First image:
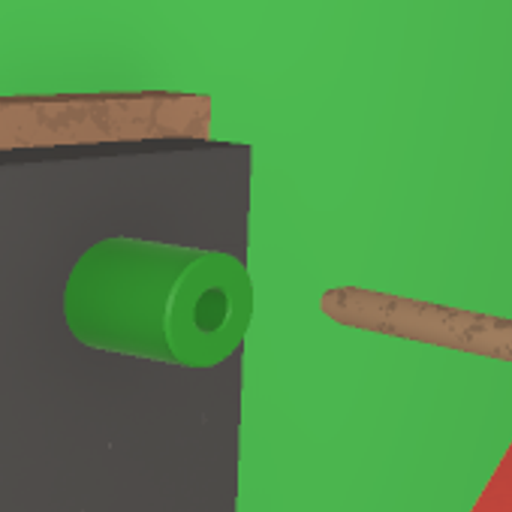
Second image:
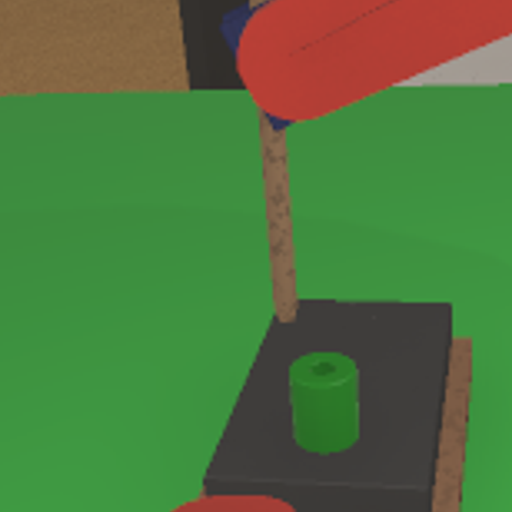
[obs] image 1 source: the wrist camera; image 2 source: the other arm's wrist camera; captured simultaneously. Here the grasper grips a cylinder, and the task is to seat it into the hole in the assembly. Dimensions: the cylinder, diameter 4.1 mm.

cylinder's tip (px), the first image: [328, 301]
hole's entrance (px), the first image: [213, 310]
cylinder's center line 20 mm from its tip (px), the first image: [482, 334]
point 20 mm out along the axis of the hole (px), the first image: [363, 337]
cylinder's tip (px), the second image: [286, 319]
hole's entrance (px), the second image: [322, 367]
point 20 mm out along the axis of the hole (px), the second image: [315, 267]
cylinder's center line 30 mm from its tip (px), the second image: [274, 152]
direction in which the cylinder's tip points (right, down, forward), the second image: [0.03, 0.87, 0.49]
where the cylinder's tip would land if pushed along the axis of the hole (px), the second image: [291, 371]
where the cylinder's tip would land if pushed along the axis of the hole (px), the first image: [252, 288]
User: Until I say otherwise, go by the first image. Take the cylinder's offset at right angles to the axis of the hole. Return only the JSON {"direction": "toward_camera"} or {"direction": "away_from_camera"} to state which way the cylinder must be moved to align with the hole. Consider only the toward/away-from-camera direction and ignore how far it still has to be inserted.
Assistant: {"direction": "toward_camera"}
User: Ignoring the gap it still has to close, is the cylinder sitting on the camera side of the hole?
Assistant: No
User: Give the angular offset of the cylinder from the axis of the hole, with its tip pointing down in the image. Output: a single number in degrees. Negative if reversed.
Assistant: -2
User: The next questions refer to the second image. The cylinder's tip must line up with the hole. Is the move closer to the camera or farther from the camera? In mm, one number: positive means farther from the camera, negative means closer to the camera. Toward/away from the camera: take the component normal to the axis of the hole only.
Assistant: 0
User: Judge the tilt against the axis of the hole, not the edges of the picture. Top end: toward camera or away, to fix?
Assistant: toward
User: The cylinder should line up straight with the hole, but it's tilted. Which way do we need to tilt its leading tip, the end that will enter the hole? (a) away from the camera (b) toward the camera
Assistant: a
